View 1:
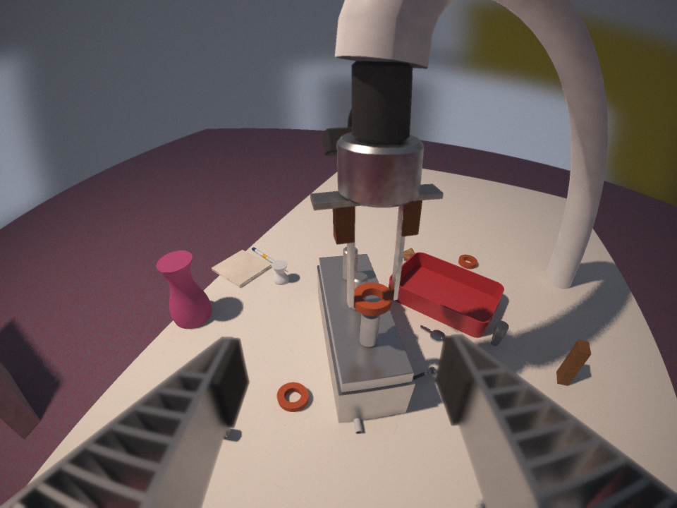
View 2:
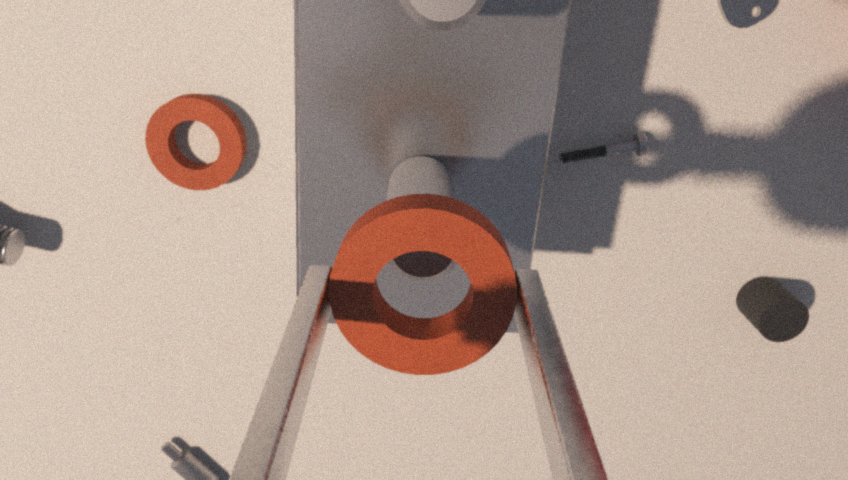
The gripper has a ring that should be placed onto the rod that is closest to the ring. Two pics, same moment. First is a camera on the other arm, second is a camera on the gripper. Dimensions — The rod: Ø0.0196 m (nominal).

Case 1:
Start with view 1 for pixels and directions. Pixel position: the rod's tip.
x=371, y=311

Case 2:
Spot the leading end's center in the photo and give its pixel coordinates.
x=372, y=302

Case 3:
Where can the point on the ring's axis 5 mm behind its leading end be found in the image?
x=372, y=298

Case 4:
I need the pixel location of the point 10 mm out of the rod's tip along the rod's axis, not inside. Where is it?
x=371, y=303

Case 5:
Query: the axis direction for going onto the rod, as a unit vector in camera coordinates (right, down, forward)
[0.00, 0.83, 0.55]

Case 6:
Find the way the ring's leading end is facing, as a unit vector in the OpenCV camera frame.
[0.04, 0.83, 0.56]

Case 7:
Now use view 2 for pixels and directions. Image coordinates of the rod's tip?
x=423, y=248

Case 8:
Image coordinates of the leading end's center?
x=423, y=276

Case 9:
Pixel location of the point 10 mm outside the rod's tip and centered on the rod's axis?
x=423, y=266

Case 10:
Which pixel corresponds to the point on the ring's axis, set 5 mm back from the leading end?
x=423, y=287

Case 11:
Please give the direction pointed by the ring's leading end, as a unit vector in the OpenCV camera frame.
[0.02, -0.40, 0.92]

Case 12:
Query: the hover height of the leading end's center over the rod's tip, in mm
13.1 mm

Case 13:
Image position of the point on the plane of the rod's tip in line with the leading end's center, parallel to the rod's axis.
x=422, y=252

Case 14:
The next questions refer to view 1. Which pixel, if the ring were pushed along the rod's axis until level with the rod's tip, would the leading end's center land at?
x=371, y=311

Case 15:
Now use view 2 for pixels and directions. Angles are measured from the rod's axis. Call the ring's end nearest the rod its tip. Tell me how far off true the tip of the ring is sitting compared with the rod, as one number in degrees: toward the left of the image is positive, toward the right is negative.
-2°

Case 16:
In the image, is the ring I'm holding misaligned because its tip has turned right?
Yes

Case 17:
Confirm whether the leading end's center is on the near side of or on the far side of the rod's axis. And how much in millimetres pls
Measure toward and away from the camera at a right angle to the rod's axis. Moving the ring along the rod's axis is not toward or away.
Far side, 1.1 mm

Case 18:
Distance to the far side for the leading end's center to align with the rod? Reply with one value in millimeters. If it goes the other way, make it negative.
-1.1

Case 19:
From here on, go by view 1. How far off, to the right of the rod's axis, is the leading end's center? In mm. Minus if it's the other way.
0.3
